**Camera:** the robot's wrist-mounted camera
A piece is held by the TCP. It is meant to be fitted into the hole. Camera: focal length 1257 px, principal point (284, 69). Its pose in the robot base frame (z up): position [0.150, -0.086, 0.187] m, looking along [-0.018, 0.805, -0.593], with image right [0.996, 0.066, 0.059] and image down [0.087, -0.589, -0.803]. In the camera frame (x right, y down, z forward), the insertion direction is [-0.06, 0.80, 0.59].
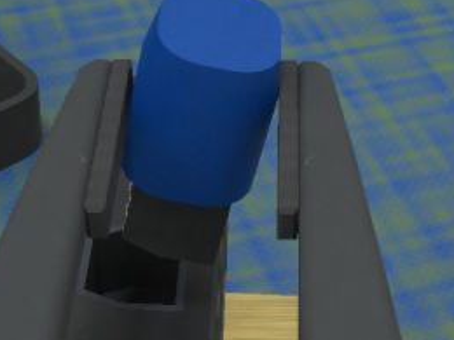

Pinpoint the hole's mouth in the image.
(133, 264)

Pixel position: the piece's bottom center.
(170, 221)

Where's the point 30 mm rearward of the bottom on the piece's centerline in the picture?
(220, 29)

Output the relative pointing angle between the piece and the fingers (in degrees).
90.2°

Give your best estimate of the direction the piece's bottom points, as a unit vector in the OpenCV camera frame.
[-0.23, 0.78, 0.58]

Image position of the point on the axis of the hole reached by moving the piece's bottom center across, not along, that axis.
(133, 217)

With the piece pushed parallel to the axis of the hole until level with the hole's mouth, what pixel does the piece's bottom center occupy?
(170, 268)

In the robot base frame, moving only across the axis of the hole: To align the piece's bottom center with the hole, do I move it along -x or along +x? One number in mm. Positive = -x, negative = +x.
5

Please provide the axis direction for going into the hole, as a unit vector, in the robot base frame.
[0.00, 0.00, -1.00]

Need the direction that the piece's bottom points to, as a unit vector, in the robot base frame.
[-0.18, -0.01, -0.98]

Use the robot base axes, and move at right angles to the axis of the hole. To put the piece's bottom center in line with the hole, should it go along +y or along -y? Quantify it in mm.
0 mm

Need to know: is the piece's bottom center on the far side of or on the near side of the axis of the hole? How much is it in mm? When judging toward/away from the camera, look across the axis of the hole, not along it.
Near side, 1 mm

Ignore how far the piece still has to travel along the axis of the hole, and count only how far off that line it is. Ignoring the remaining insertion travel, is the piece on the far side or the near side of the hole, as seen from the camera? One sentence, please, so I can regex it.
It is on the near side.

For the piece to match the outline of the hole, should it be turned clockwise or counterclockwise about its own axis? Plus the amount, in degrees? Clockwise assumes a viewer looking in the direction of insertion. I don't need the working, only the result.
0.0°

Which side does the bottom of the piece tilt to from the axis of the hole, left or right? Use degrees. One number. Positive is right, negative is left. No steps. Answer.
-10.1
